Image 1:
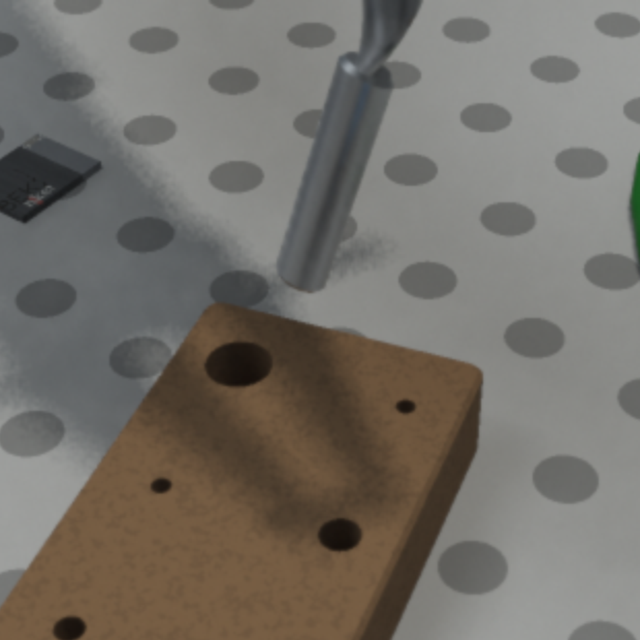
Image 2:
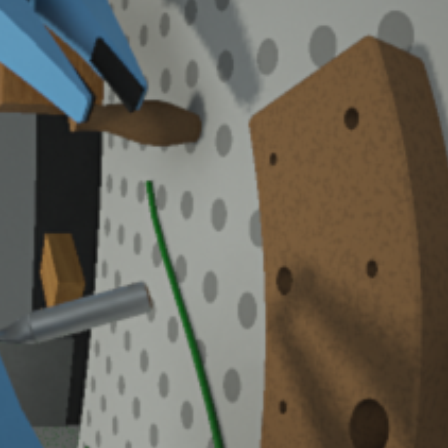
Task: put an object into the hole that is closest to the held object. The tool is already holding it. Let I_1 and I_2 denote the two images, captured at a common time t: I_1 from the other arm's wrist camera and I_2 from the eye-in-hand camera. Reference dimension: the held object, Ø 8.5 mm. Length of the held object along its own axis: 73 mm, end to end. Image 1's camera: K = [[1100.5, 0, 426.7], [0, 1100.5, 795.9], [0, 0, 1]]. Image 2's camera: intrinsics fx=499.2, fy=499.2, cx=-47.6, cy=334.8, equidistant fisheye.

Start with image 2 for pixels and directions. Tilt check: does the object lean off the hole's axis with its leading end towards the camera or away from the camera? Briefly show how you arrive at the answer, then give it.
If it were straight, the object would be seen about 68° from end-on
It's seen about 85° from end-on
Its tail end leans 85 - 68 = 17° away from the camera, so its leading end points towards the camera
So: towards
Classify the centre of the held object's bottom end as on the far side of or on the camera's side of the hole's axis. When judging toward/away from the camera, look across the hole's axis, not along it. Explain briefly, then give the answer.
Image 2: leading end at (149, 295), hole at (284, 280)
Image 1: leading end at (299, 279), hole at (340, 534)
Let g be the gap along the axis, d the offset away from image 2's camera, and s the offset downward in image 2
s ≈ 5.4 mm
In image 2 it looks 35.8 mm out along the axis: 0.79 g + 0.61 d - 0.01 s = 35.8
In image 1 it looks 40.7 mm out along the axis: 0.68 g - 0.36 d + 0.64 s = 40.7
Solving: g = 51.0 mm, d = -7.2 mm
So: camera's side
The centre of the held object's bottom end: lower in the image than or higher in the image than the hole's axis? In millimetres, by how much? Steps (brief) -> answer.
Leading end at (149, 295), hole at (284, 280)
Gap along the axis ≈ 50.9 mm
Pushed straight in, it lands at (297, 299)
Its miss has a component of 17.8 px down in the image
Scale that way ≈ 3.29 px/mm
Offset = 17.8 / 3.29 = 5.4 mm
So: lower, 5.4 mm
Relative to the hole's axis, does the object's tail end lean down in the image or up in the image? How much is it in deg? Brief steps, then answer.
Leading end at (149, 295)
30 mm back along its center line: (42, 325)
If it were straight, that would be at (38, 294)
The difference has a component of 32.2 px down in the image
At about 3.83 px/mm, that's 32.2 / 3.83 = 8.4 mm
Its tail end leans asin(8.4 / 30) = 16° that way, so its leading end points up in the image
So: down, 16 degrees
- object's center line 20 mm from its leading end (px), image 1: (338, 157)
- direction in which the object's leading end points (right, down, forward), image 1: [-0.38, 0.58, 0.72]
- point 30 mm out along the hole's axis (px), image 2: (204, 277)
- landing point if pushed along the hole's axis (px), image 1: (320, 505)
